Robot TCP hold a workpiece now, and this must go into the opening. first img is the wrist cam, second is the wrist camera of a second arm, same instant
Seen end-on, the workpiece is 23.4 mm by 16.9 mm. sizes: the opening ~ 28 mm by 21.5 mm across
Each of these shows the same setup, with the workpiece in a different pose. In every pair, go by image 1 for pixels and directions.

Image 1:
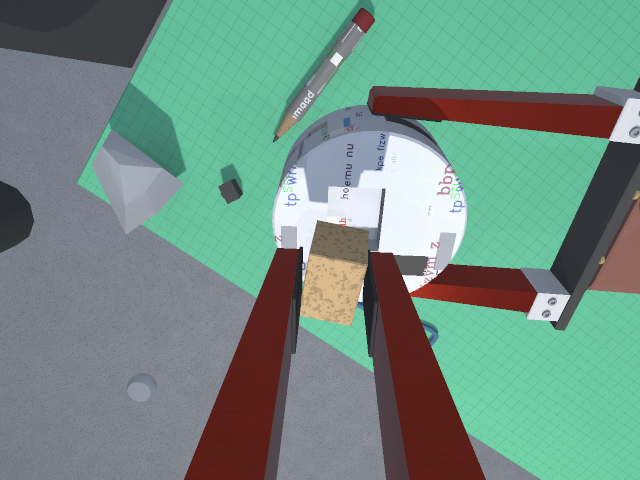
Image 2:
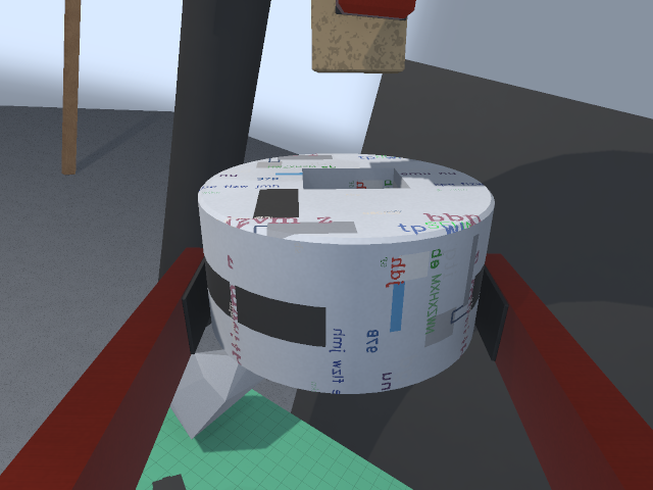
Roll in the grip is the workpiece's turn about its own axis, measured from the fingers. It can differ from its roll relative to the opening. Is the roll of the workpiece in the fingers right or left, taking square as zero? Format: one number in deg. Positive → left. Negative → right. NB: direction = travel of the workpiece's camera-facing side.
-8
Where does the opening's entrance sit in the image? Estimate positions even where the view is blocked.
[354, 220]
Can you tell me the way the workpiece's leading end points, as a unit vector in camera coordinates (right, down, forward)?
[0.11, -0.50, 0.86]

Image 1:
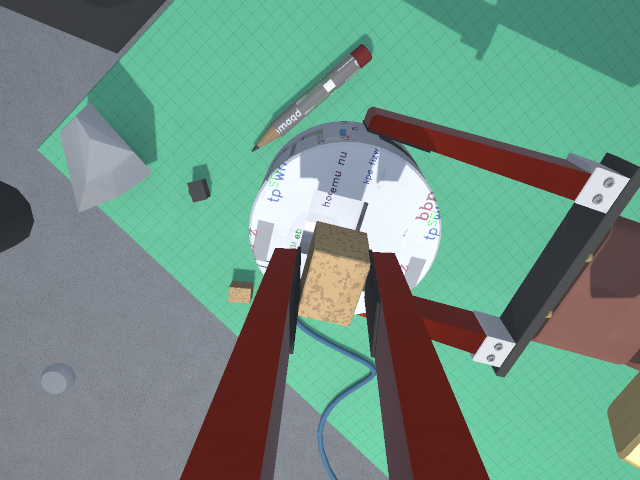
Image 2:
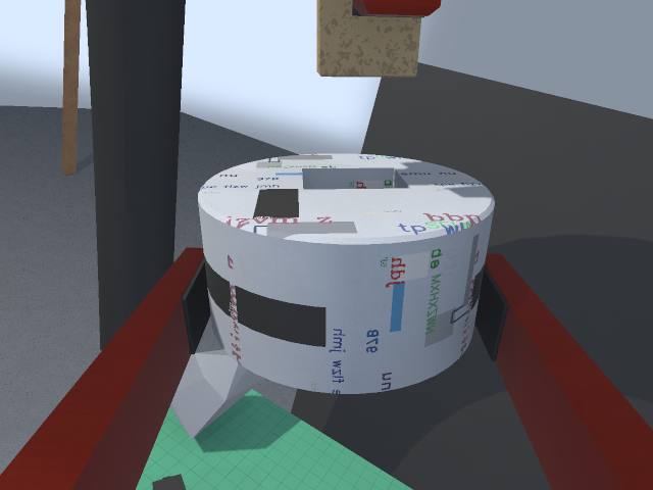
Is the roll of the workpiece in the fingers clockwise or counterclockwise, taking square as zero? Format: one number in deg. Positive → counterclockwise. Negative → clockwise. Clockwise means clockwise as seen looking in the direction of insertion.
-12
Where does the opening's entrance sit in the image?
[332, 228]
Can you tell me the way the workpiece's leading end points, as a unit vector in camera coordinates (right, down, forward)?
[0.03, -0.45, 0.89]

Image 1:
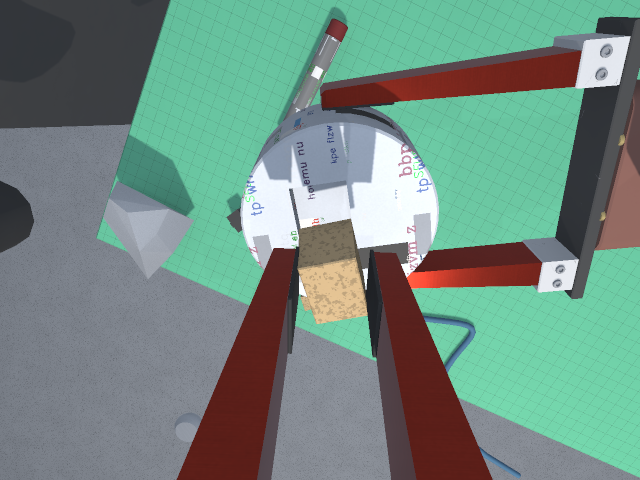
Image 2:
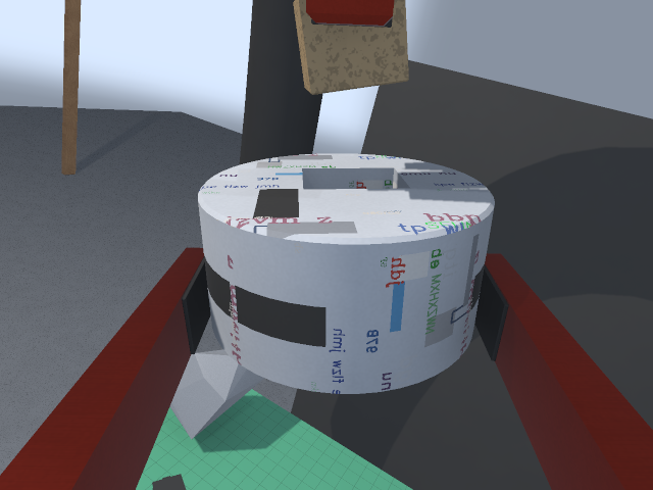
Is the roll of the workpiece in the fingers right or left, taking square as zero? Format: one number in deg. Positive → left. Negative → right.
15
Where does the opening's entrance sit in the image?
[323, 218]
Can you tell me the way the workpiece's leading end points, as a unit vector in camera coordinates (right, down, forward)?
[-0.01, -0.59, 0.81]

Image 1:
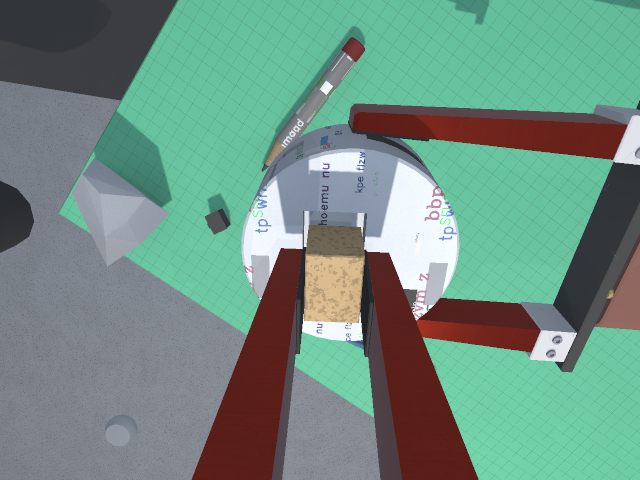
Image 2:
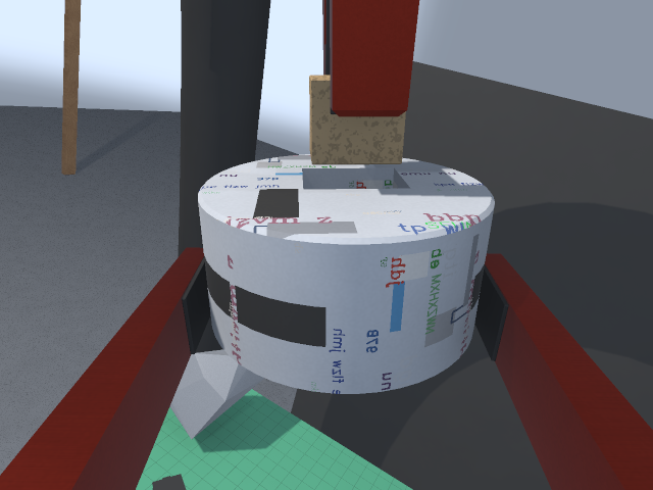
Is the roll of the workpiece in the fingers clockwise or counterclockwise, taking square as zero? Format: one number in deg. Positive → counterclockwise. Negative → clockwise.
0
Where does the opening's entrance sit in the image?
[333, 248]
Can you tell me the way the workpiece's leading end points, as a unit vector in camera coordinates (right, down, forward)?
[0.03, -0.45, 0.89]

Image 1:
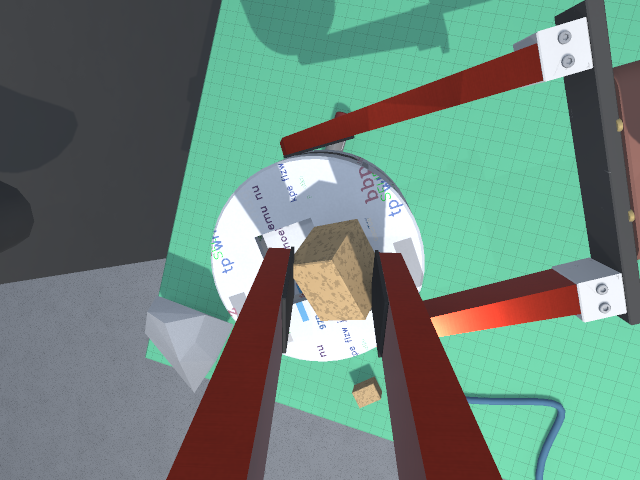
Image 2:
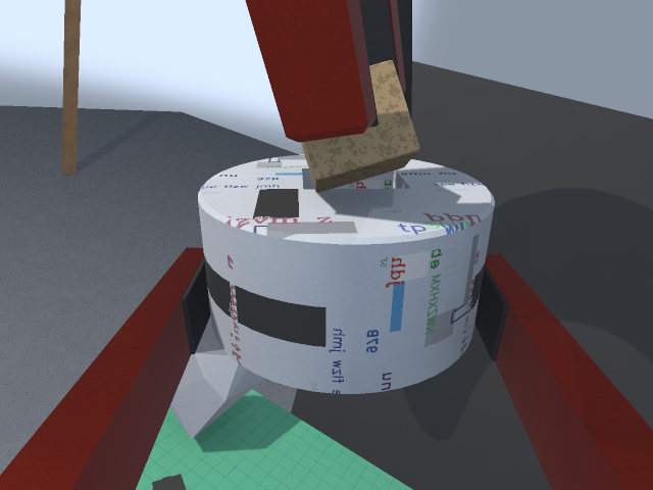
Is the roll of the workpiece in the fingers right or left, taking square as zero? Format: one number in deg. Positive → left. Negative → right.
31
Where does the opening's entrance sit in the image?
[296, 263]
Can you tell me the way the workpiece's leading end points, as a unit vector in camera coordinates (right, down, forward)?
[0.41, -0.60, 0.68]

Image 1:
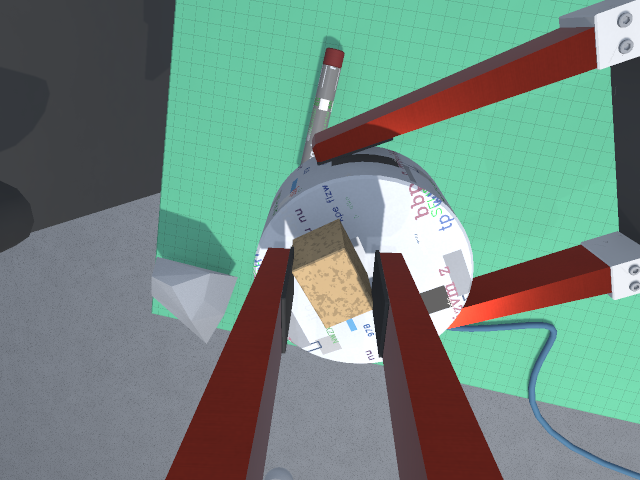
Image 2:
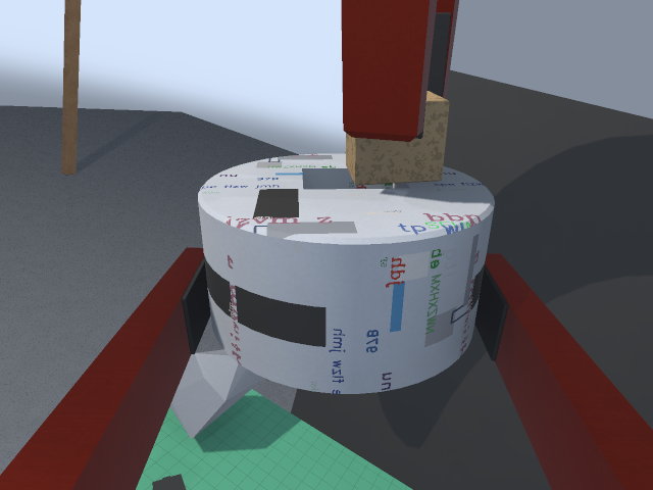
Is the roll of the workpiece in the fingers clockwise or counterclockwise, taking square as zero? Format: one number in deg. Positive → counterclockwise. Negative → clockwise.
28
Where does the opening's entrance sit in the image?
[344, 280]
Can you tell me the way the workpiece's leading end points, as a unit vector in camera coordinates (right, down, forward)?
[-0.04, -0.45, 0.89]
